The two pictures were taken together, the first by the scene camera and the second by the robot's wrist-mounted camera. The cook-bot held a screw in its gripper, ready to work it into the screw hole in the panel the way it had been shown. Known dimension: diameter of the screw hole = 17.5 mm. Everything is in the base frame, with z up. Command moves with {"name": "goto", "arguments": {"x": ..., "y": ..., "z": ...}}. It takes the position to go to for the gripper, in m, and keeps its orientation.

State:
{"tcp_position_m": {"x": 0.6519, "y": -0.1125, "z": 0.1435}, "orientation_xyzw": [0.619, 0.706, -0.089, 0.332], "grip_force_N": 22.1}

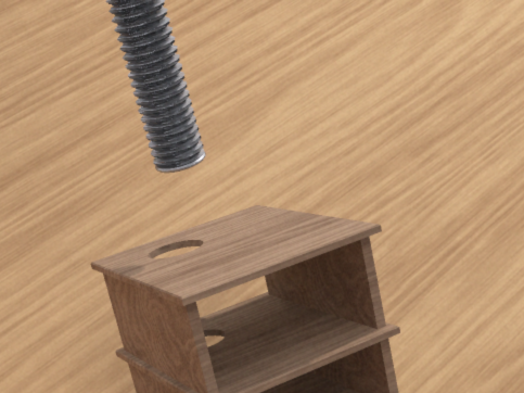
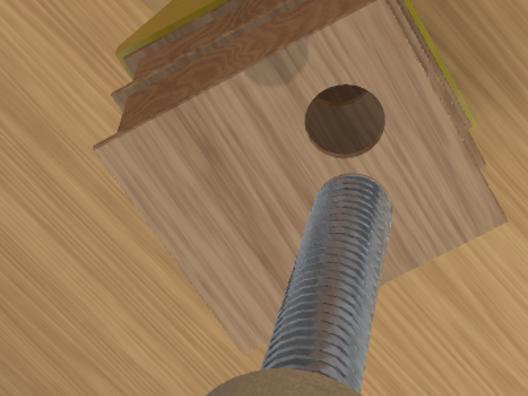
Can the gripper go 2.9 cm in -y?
{"name": "goto", "arguments": {"x": 0.6519, "y": -0.1415, "z": 0.1435}}
